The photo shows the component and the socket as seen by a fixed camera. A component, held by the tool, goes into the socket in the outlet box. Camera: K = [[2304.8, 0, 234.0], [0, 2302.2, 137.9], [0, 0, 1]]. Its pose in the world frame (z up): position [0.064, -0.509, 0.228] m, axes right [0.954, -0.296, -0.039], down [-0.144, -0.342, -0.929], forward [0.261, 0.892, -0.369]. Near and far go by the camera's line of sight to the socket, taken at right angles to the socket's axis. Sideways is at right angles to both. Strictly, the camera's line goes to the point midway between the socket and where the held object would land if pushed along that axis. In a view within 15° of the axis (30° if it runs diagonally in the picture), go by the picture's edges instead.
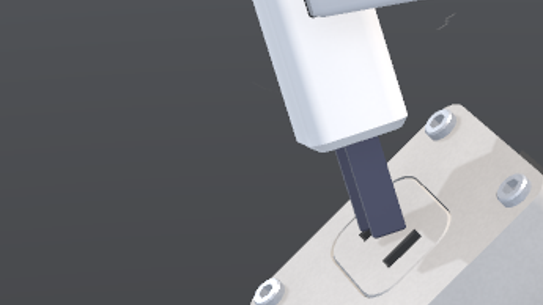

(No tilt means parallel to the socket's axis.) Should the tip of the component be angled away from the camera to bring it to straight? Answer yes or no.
yes
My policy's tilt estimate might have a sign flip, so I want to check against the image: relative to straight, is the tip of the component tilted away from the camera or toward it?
The tip is tilted toward the camera.
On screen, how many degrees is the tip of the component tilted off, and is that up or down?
28°, down
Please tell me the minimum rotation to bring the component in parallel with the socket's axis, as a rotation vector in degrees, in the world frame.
[15, -28, 13]
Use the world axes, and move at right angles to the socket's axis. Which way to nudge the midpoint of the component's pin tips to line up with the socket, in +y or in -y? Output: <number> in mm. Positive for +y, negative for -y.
3.2
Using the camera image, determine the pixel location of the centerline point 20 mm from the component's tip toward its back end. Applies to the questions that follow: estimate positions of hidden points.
(351, 127)
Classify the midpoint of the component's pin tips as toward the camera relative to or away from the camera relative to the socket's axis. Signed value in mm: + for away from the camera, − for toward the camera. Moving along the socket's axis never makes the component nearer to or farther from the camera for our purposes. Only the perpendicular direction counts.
-3.2
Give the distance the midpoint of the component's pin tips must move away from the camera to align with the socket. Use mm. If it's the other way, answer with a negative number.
3.2
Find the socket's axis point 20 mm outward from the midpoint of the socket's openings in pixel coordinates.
(322, 169)
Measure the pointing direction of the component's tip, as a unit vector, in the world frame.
[0.17, -0.33, -0.93]
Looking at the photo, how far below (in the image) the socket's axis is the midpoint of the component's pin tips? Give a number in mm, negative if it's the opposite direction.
0.1
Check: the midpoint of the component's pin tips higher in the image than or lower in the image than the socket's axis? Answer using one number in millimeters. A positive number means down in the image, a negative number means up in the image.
0.1
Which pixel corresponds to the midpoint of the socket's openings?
(389, 235)
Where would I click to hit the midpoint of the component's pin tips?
(383, 230)
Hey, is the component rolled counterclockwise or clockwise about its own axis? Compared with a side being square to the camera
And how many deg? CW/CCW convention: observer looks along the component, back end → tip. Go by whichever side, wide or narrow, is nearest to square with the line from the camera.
9° counterclockwise
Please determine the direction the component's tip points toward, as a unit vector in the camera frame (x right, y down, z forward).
[0.30, 0.95, 0.09]
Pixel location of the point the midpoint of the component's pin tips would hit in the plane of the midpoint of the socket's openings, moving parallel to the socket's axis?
(395, 242)
